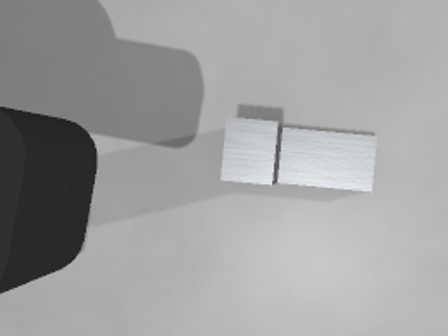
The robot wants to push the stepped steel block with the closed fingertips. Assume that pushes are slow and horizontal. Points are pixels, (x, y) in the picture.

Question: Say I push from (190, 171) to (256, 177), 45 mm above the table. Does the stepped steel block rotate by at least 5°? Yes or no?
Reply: Yes
